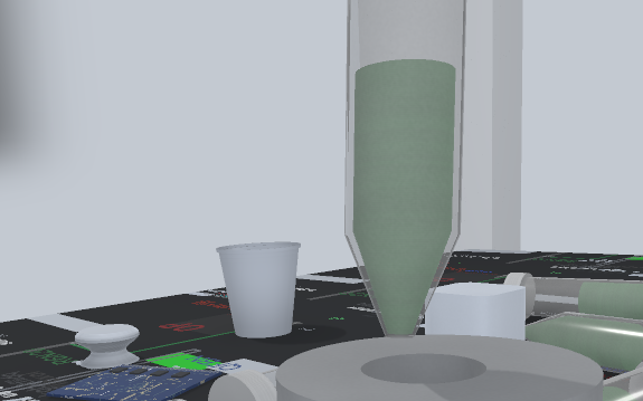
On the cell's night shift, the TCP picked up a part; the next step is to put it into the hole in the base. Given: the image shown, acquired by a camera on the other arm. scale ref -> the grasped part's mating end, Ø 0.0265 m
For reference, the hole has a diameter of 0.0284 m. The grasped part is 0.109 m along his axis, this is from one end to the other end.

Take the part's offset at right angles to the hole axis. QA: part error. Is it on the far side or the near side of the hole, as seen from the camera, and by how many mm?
Far side, 3.1 mm
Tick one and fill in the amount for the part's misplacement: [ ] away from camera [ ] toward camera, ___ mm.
Away from camera, 3.1 mm
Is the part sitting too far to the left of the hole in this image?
Yes
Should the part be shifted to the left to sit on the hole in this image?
No
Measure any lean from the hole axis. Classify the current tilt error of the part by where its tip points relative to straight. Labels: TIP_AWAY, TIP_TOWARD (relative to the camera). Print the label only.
TIP_TOWARD
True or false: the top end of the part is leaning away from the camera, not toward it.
True
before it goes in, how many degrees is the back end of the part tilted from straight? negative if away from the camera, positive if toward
-7°
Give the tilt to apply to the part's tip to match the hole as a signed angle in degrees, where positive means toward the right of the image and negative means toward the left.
+2°
